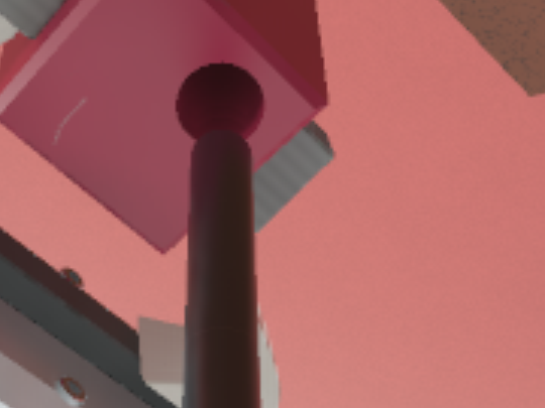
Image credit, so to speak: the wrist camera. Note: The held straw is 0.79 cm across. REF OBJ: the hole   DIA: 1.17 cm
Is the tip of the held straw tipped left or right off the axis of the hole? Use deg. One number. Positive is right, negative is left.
0
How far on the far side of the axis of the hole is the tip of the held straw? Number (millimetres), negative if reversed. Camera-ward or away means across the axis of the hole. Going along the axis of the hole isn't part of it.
2.4
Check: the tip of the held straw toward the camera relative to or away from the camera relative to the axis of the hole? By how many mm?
away, 2.4 mm
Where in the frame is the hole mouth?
[220, 106]
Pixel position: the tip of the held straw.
[221, 158]
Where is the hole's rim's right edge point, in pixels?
[264, 105]
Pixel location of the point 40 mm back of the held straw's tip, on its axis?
[221, 353]
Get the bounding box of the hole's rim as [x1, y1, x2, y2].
[176, 62, 264, 147]
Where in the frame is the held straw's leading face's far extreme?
[221, 186]
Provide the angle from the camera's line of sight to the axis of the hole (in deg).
27°
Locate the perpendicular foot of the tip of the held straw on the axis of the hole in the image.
[220, 141]
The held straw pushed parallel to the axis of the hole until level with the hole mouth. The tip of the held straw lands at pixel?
[221, 123]
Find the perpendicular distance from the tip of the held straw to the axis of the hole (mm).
2.4 mm
